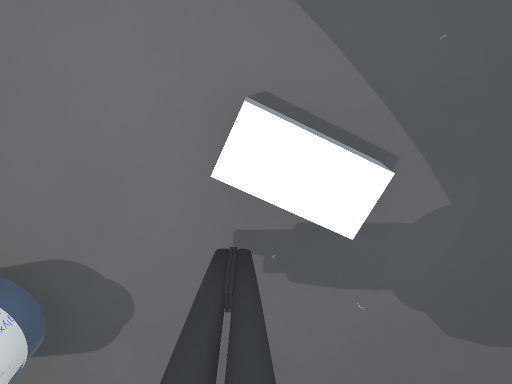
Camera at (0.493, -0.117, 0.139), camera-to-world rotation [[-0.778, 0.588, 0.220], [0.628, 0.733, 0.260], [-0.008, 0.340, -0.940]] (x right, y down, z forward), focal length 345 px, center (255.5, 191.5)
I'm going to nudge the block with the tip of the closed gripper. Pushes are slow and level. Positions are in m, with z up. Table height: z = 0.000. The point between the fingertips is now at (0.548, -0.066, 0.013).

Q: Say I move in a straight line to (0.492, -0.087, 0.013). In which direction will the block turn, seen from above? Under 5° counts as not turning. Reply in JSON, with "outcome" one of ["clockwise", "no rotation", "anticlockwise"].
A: {"outcome": "clockwise"}

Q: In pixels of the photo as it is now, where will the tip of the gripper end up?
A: (314, 133)

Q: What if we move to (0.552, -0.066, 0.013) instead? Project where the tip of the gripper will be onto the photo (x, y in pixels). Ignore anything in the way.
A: (225, 261)

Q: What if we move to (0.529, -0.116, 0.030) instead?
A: (174, 145)

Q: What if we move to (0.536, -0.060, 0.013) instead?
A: (265, 249)
